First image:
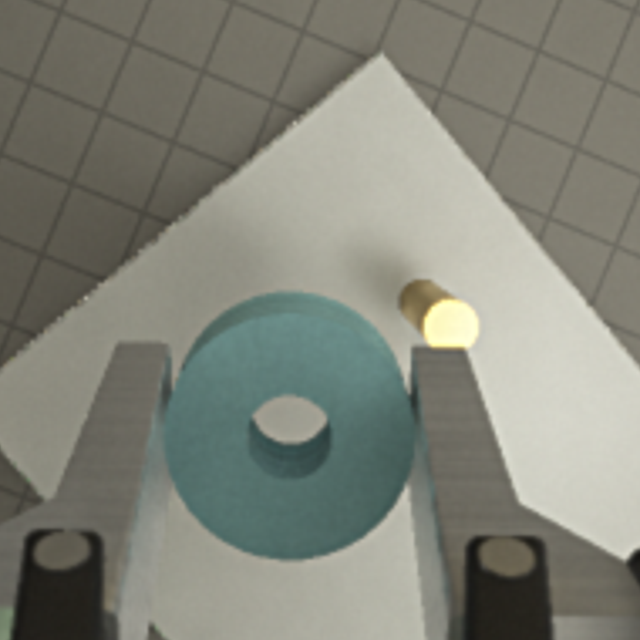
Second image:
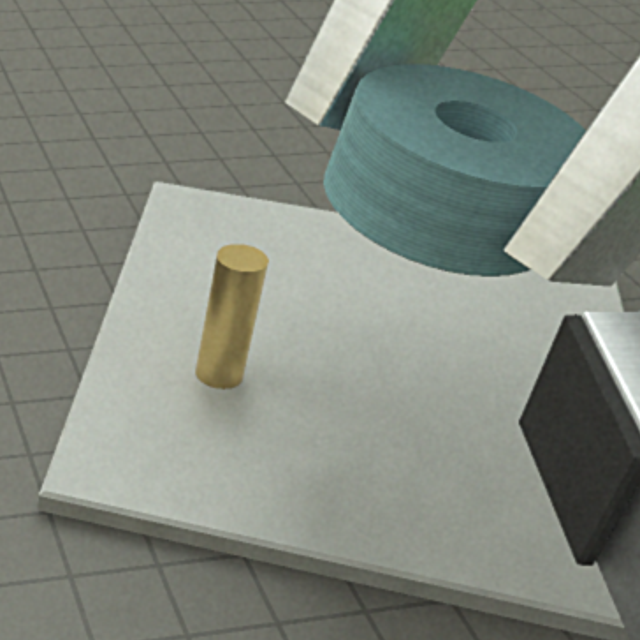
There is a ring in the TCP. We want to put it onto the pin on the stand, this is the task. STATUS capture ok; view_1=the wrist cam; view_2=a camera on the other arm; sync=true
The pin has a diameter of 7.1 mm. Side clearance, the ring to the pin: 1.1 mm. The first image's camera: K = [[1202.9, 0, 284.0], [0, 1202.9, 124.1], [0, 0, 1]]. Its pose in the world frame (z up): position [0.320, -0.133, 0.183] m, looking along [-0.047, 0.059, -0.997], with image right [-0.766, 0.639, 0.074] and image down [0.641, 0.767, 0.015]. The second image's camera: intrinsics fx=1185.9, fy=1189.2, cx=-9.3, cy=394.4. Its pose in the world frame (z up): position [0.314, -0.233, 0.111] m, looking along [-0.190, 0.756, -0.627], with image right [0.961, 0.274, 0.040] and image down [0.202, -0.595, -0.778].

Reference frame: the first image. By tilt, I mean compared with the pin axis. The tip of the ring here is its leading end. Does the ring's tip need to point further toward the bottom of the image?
Yes
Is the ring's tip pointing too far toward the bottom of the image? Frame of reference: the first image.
No
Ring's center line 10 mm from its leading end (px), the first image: (289, 432)
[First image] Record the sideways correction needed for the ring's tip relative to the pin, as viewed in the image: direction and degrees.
Left, 5°
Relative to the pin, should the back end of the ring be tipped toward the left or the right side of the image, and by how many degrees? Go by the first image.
Toward the right side, 5 degrees
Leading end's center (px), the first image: (290, 404)
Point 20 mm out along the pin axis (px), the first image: (487, 358)
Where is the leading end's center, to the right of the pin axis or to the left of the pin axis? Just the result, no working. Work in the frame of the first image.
Left
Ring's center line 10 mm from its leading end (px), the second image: (469, 135)
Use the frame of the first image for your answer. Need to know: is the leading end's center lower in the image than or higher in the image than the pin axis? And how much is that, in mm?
Lower, 5.7 mm
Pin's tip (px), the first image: (450, 327)
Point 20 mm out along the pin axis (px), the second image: (269, 124)
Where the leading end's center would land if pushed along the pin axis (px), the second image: (399, 327)
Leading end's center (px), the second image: (436, 209)
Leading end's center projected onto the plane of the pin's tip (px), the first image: (280, 372)
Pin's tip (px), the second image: (242, 257)
